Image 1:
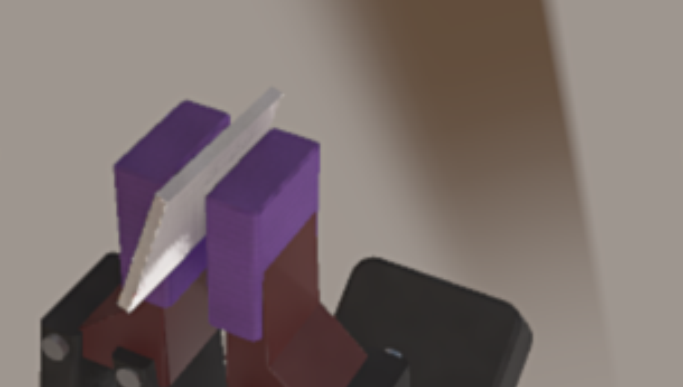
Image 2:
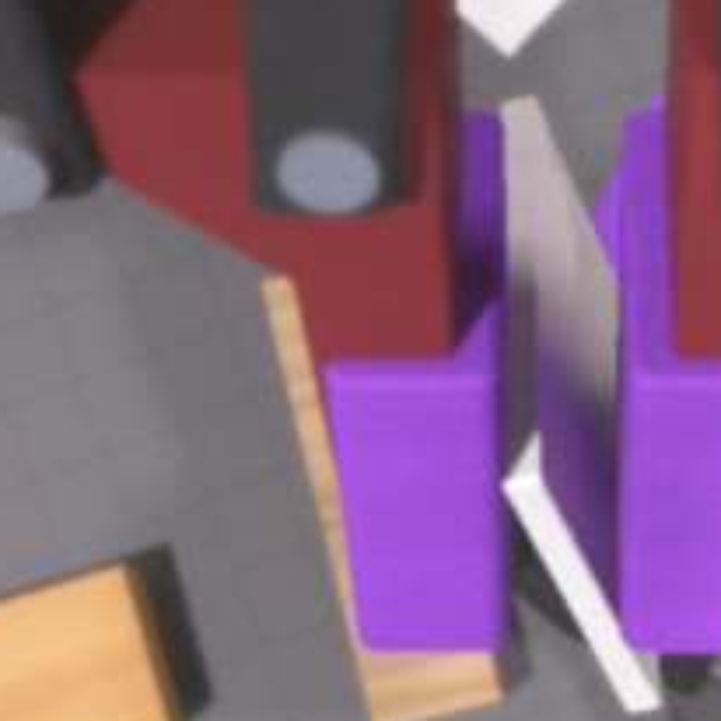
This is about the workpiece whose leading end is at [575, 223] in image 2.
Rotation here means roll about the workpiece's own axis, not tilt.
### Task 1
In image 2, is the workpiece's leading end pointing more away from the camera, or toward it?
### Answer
away
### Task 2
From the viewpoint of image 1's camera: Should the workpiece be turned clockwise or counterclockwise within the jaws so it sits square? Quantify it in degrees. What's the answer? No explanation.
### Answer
18° counterclockwise
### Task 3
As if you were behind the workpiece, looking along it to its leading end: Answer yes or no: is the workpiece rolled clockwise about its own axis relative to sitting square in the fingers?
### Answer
no
